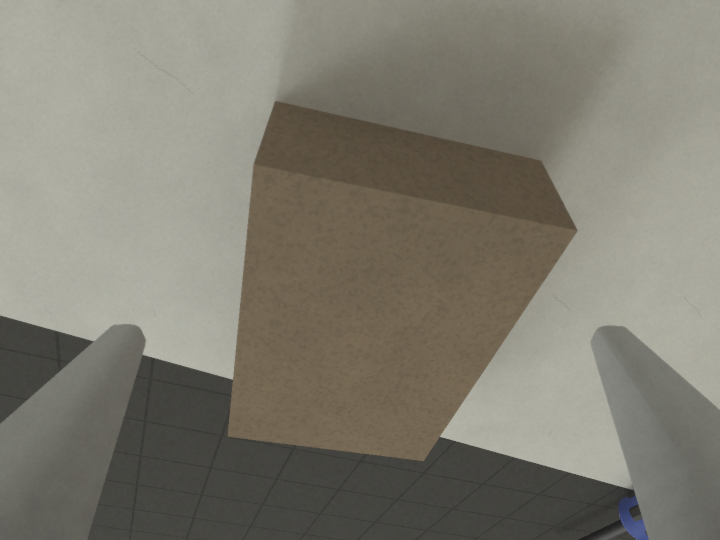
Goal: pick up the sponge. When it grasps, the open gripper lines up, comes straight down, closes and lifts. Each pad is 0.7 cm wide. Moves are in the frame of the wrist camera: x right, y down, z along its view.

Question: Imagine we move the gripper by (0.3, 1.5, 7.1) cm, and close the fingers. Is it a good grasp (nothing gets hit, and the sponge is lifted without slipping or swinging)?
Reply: No.

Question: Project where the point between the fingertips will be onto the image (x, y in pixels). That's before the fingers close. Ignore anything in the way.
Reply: (374, 351)

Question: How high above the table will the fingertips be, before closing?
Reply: 1.5 cm
